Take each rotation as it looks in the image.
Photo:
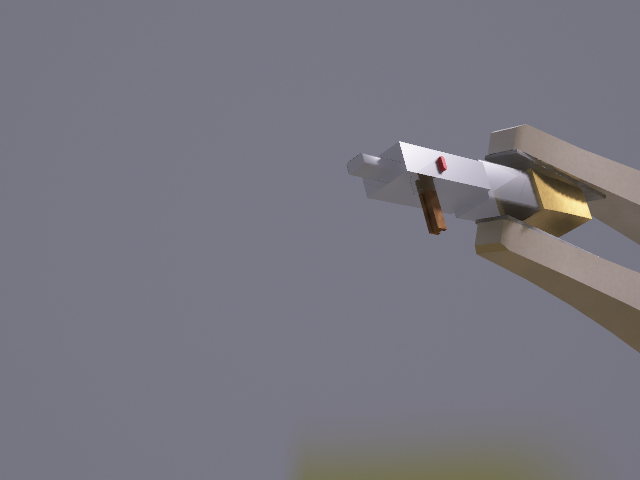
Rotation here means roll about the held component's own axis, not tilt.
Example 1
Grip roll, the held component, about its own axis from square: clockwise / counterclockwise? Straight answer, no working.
Counterclockwise

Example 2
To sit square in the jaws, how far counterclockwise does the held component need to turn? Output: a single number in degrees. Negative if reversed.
-21
